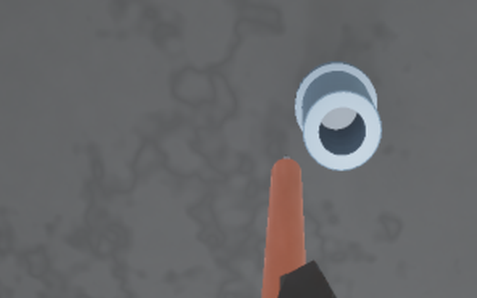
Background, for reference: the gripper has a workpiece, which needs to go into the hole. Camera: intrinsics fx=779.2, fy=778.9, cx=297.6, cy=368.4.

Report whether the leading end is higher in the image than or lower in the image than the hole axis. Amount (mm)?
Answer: 4.3 mm lower

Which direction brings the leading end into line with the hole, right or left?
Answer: right

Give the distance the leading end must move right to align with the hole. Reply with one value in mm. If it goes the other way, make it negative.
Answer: 14.9

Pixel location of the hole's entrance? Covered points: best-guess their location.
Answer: [342, 131]

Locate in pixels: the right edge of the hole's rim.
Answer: [366, 131]

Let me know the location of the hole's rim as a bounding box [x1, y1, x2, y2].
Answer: [318, 107, 366, 155]

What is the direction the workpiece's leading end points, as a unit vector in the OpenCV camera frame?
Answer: [-0.01, -0.49, 0.87]

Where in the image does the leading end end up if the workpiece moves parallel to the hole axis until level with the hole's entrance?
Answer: [286, 148]

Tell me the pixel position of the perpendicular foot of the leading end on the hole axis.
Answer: [344, 139]
